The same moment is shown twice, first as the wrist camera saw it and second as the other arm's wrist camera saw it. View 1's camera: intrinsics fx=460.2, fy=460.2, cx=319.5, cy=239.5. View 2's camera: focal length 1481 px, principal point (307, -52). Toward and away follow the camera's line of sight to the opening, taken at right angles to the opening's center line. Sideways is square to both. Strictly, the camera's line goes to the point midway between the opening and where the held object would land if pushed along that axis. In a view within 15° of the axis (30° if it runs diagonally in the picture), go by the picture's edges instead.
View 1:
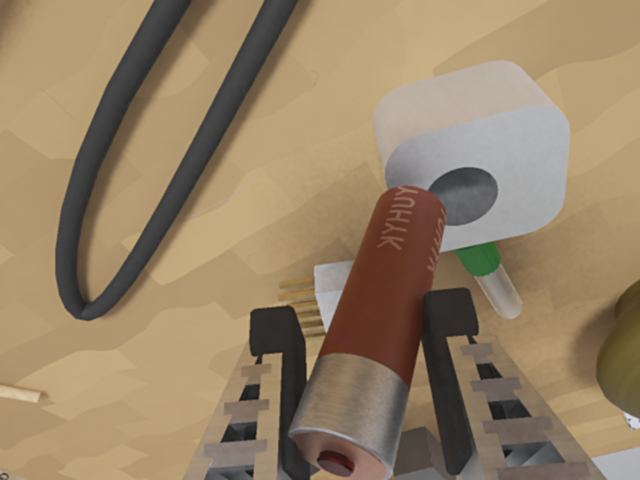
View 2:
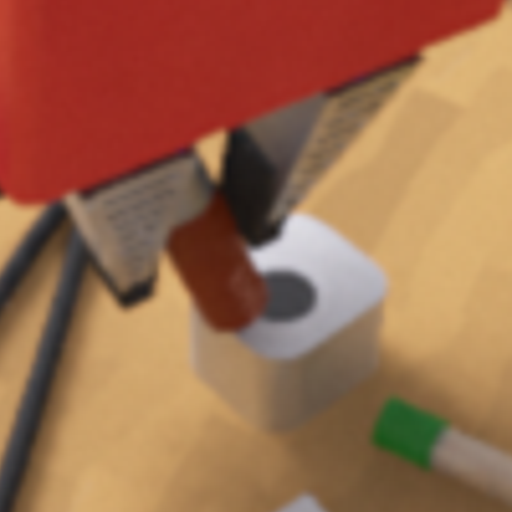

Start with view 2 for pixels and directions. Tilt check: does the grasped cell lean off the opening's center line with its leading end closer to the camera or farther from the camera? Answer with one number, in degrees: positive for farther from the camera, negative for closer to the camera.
13
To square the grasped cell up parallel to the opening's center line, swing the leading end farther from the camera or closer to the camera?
closer
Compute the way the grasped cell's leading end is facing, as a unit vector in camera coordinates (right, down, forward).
[0.24, 0.68, 0.69]
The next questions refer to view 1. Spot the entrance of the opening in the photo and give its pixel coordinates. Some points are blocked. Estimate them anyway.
(460, 198)
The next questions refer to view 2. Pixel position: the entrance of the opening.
(280, 295)
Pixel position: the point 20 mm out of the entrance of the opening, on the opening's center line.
(283, 222)
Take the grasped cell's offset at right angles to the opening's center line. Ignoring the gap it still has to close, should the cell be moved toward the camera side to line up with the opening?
No
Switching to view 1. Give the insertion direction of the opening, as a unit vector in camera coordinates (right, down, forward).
[-0.02, -0.66, 0.75]
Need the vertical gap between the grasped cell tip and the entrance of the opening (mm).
3.8 mm
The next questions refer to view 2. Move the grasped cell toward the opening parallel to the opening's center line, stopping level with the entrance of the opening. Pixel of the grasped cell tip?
(233, 315)
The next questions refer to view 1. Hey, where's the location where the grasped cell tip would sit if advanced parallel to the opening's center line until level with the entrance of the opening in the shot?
(407, 202)
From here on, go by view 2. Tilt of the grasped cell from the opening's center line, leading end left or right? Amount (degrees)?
right, 16 degrees
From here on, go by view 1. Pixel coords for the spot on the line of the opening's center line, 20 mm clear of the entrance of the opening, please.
(489, 265)
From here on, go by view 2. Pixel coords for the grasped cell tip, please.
(234, 302)
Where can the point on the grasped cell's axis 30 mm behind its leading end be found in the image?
(189, 218)
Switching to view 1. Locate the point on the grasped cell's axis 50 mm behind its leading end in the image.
(337, 458)
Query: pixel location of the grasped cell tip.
(410, 213)
